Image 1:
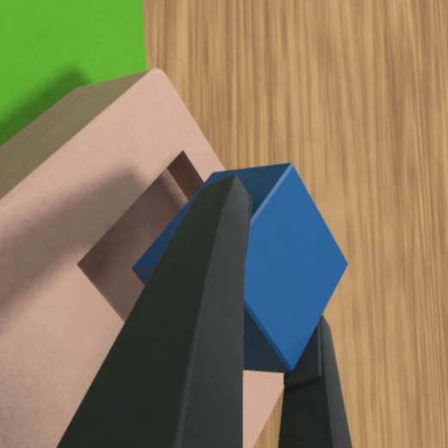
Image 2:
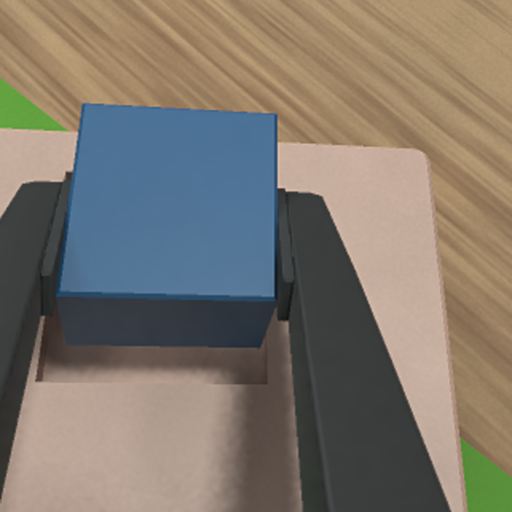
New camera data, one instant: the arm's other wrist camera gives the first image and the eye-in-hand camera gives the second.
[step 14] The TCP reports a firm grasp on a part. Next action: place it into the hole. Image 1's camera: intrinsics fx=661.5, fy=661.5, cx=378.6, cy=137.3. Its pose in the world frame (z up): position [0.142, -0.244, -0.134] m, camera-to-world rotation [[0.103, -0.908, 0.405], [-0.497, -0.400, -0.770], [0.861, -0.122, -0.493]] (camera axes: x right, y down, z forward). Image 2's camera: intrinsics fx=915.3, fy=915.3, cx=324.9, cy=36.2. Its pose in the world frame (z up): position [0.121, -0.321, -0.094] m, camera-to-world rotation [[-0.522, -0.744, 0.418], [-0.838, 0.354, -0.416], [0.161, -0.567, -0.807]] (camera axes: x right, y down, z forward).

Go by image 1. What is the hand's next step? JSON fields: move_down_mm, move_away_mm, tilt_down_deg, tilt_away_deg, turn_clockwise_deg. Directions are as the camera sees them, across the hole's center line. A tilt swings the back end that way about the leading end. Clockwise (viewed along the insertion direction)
{"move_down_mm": -1.1, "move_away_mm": -0.9, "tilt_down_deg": 0, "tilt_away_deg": 0, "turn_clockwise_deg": 0}
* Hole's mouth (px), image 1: (179, 263)
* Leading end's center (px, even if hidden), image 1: (208, 267)
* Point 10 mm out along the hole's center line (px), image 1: (211, 262)
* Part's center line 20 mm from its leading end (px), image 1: (279, 265)
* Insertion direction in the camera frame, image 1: [-0.86, 0.12, 0.49]
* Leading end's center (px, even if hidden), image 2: (171, 255)
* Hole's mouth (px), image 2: (161, 272)
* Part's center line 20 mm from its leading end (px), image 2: (174, 206)
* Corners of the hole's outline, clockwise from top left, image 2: (65, 171), (268, 179), (267, 384), (35, 382)
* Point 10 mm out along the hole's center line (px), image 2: (162, 250)
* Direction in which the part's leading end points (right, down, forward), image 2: [-0.16, 0.56, 0.81]
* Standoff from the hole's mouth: 8.1 mm
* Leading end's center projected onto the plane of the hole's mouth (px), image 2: (169, 273)
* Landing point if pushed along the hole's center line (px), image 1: (182, 268)
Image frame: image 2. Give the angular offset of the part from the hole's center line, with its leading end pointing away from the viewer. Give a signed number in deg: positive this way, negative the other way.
0
